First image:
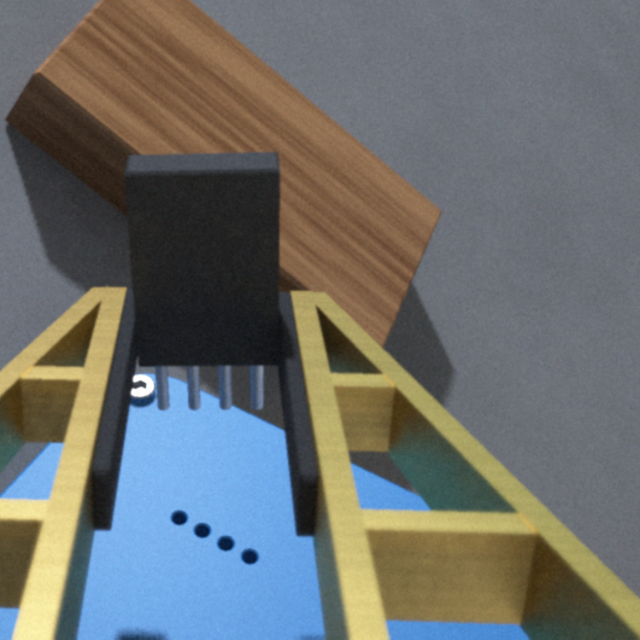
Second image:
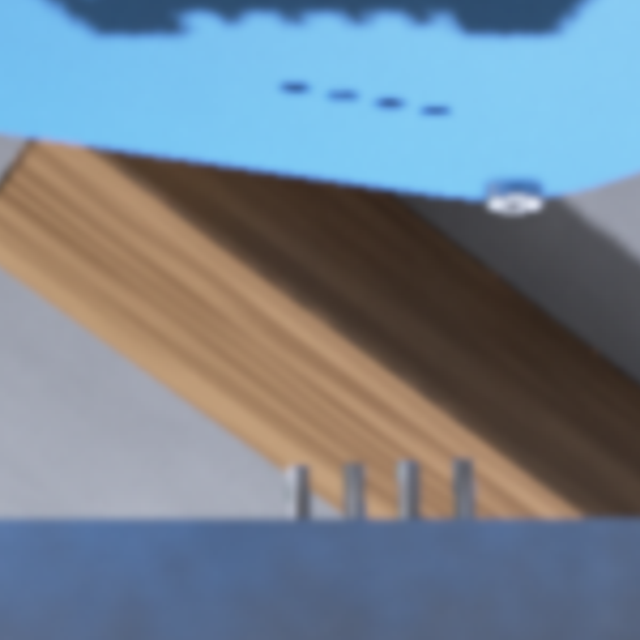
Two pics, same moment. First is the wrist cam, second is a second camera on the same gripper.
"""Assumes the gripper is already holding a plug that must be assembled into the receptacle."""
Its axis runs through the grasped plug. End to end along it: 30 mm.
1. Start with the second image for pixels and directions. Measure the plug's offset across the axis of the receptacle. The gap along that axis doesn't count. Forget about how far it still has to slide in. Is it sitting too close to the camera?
No
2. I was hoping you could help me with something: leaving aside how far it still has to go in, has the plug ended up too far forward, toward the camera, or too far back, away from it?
back
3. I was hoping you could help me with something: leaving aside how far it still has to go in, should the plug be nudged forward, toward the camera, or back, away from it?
forward
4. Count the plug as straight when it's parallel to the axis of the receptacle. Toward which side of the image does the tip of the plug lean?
Left
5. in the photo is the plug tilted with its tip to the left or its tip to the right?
left
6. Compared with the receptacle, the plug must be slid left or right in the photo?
Left
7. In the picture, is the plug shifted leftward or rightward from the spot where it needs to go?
It's shifted rightward.
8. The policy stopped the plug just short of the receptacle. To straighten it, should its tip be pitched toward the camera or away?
Its tip should be pitched away from the camera.
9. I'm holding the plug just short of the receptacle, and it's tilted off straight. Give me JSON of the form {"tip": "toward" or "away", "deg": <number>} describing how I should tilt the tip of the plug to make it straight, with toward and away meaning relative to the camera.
{"tip": "away", "deg": 12}
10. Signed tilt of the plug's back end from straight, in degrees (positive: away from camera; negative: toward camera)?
+12°
